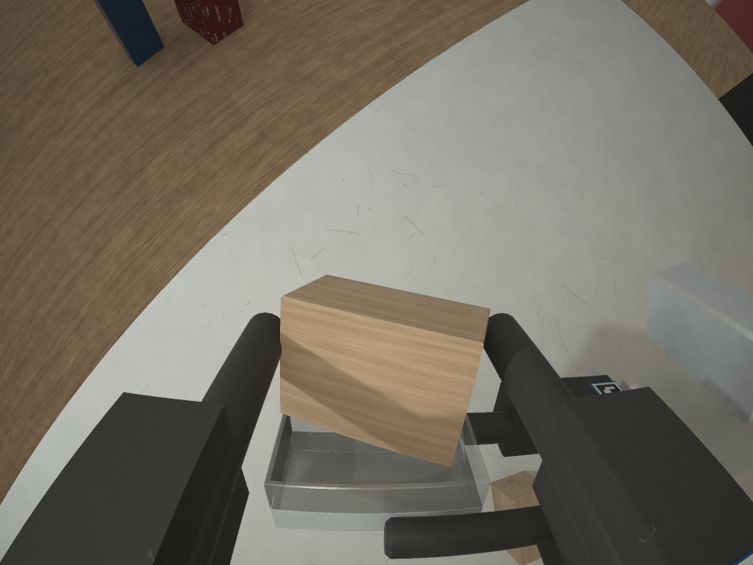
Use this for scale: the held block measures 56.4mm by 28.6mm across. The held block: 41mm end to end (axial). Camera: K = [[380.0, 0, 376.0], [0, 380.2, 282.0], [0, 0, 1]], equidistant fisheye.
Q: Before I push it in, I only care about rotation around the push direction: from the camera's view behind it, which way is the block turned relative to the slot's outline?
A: Clockwise
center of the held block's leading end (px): [375, 417]
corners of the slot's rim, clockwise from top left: [288, 407], [461, 407], [484, 478], [270, 480]
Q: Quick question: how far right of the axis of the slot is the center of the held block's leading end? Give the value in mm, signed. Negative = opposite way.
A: -0.4
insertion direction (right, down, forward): [-0.02, 0.94, 0.34]
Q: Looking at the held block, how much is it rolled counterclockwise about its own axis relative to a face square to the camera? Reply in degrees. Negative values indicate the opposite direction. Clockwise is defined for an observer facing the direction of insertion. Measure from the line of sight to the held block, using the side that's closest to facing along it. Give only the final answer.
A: -15.1
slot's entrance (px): [376, 443]
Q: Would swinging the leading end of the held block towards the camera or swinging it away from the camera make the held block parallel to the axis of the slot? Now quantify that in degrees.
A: 3.5° away
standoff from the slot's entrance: 4.9 mm
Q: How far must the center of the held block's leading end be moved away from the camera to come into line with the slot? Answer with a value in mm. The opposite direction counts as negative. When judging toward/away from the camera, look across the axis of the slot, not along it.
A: -7.6
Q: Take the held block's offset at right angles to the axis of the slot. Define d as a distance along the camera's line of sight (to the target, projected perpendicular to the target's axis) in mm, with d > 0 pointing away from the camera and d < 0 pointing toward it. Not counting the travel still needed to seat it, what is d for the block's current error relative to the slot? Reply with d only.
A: 7.6
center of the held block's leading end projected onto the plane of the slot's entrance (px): [375, 428]
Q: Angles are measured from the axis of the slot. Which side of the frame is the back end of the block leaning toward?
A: Right
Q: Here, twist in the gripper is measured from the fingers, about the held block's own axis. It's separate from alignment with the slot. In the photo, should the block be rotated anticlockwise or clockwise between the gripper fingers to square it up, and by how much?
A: It should be rotated 21.2° anticlockwise between the fingers.
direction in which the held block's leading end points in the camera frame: [-0.11, 0.95, 0.28]
